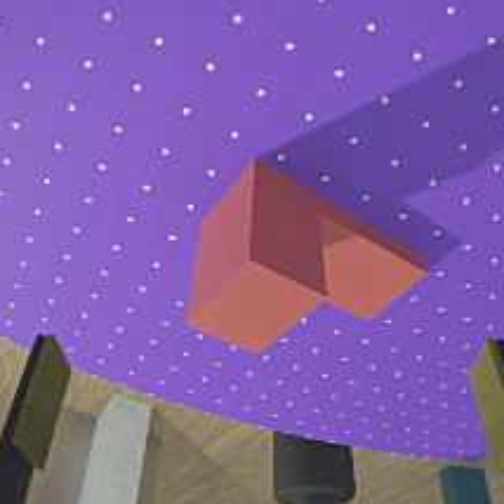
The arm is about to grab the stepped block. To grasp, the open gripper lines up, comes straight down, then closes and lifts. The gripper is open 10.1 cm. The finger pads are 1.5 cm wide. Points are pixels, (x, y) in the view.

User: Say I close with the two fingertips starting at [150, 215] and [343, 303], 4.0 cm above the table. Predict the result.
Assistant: It's held firmly, and lifts cleanly.
